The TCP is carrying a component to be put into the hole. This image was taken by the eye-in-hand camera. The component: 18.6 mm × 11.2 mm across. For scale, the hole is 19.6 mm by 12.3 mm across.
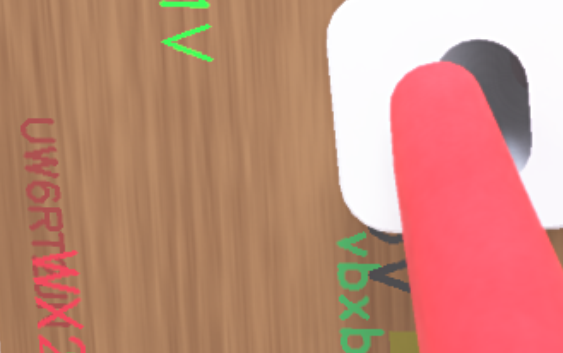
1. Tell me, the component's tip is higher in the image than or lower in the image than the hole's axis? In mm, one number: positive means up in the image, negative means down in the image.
-1.2
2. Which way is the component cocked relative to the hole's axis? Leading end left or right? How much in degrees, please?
Left, 21 deg
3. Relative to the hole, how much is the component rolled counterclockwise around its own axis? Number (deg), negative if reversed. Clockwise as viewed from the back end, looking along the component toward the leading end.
-1
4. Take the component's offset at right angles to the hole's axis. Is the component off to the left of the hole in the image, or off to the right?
It's off to the left.
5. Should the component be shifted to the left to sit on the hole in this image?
No
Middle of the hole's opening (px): (482, 113)
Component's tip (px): (438, 134)
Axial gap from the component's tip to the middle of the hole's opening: 5.1 mm
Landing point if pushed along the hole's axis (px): (450, 122)
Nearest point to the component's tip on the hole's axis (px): (472, 125)
